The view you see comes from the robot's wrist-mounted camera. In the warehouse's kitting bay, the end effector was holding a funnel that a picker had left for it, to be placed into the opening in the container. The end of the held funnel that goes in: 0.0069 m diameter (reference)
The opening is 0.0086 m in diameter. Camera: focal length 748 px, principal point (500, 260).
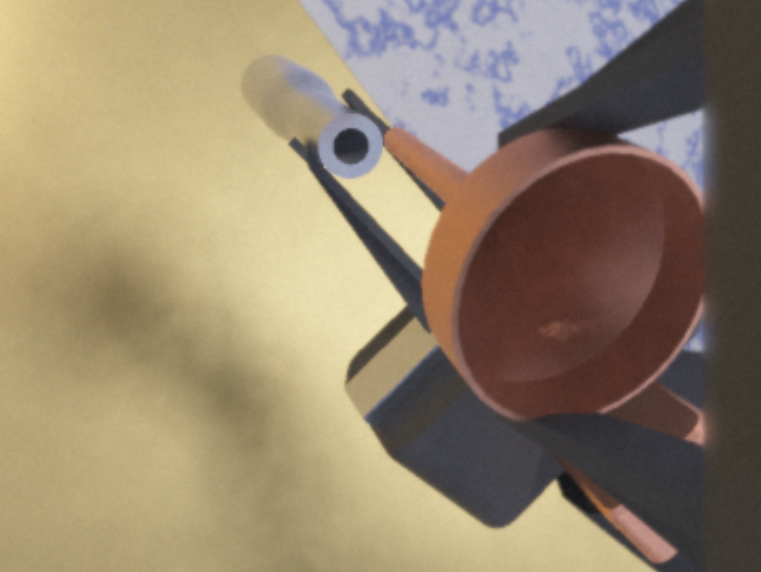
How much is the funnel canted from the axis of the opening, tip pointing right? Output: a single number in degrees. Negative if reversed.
0.6

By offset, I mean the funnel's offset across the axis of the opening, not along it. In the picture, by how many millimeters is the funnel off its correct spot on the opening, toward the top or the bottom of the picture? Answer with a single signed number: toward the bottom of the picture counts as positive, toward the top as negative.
-5.0 mm

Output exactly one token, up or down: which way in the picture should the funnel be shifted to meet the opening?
down

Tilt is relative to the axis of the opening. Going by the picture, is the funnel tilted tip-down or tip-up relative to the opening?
tip-up

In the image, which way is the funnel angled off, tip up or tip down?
Tip up
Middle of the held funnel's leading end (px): (396, 140)
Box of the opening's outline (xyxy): [332, 128, 369, 164]
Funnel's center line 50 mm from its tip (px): (494, 217)
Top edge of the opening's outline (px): (349, 128)
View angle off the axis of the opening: 18.9 degrees
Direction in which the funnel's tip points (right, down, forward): [-0.42, -0.38, 0.83]
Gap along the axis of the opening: 19.8 mm
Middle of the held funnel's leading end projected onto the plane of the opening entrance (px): (369, 123)
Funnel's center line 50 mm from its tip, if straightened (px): (498, 203)
